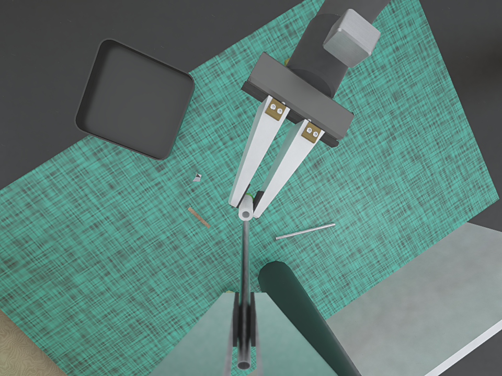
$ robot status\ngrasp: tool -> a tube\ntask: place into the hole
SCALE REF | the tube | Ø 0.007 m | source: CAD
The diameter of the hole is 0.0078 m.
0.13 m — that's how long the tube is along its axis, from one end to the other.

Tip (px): (245, 223)
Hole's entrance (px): (245, 214)
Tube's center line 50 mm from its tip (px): (245, 258)
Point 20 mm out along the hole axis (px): (245, 225)
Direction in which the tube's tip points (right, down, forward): [-0.01, -0.41, 0.91]
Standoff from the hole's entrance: 11 mm
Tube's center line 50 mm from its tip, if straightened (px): (245, 258)
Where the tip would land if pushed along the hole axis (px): (245, 217)
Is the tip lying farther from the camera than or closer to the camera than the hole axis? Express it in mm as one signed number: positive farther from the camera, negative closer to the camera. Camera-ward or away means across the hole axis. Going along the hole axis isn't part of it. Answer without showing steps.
4
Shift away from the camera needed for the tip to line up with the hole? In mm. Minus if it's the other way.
-4
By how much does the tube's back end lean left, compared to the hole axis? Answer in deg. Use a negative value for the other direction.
0
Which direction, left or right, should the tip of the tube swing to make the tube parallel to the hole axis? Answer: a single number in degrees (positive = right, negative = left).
0
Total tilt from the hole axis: 0°
